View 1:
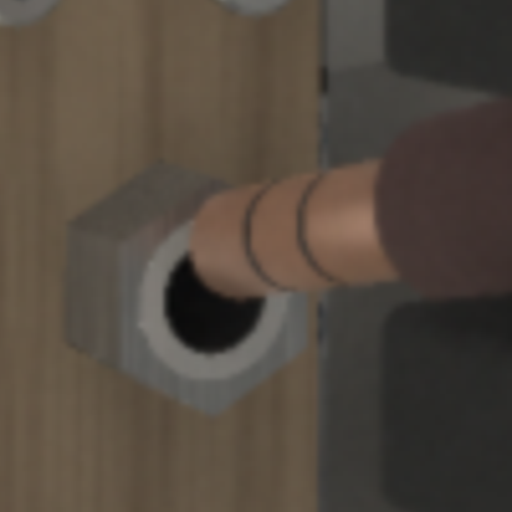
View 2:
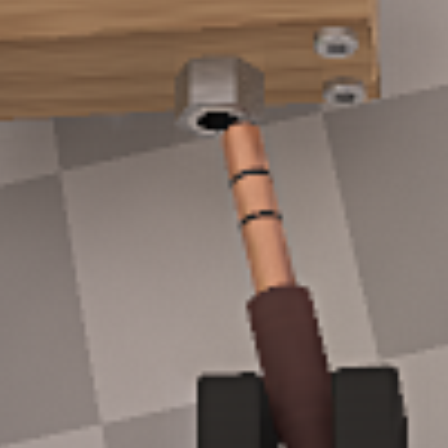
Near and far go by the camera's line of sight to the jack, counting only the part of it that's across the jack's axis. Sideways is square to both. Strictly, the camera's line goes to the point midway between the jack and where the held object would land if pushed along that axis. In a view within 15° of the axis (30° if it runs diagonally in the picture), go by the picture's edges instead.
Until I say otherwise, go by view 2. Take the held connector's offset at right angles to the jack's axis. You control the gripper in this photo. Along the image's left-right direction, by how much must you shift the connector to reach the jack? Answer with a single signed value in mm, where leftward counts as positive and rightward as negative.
+3.3 mm
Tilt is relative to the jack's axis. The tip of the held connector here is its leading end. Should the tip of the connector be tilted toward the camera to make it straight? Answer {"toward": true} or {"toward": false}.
{"toward": true}
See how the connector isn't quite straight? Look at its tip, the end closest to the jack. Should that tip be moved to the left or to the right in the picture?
Right
